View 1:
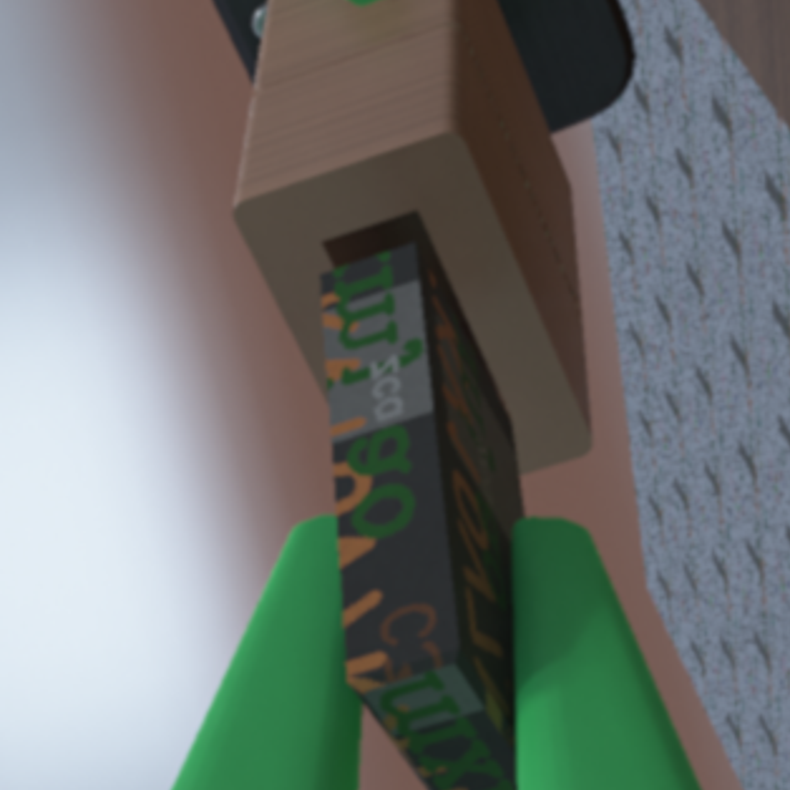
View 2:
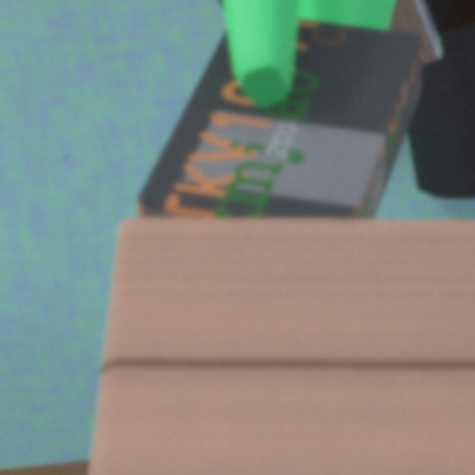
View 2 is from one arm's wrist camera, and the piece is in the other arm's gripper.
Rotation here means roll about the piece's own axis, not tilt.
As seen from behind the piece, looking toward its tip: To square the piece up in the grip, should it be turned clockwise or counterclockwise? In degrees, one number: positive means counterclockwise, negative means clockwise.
-21
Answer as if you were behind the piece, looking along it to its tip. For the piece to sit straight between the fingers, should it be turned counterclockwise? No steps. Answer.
No
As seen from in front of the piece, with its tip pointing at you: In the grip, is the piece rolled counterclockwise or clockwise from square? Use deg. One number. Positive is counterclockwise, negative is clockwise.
-21
